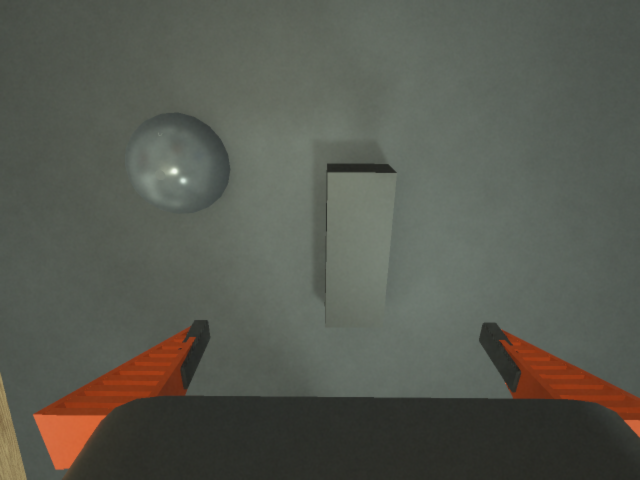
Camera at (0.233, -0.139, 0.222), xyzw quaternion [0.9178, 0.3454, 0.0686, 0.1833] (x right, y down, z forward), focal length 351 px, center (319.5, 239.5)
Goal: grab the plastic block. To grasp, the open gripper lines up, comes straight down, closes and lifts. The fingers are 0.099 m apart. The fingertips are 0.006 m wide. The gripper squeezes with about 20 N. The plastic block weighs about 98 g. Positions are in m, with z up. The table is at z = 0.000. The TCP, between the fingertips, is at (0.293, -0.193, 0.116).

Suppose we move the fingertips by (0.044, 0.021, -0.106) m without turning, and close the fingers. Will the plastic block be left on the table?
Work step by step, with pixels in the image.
Open fingertips: (330, 246) and (480, 248)
Their height above the table: 0.010 m
Way in: a finger hits the plastic block at (326, 263).
Answer: Yes.

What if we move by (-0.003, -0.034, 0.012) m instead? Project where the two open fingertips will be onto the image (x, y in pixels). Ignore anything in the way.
(139, 402) and (414, 404)

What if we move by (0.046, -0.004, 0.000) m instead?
(298, 396) and (544, 399)
